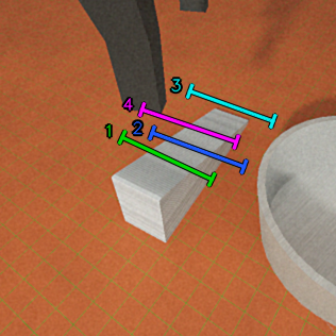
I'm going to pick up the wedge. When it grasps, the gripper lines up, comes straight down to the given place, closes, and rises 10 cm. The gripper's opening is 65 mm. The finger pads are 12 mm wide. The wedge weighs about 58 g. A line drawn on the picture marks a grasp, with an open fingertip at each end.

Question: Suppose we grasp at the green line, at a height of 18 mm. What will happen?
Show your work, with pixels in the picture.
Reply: Open fingertips: (122, 137) and (211, 179)
Way in: clear.
The fingers overlap it by 11 mm from their tips.
Width at the pads: 27 mm
Once gripped, the pads press on it head-on.
Weight: about 58 g
Center of mass: (181, 168), 1 mm horizontally from the middle of where it's gripped
The pads can hold that.
Answer: It's held firmly, and lifts cleanly.
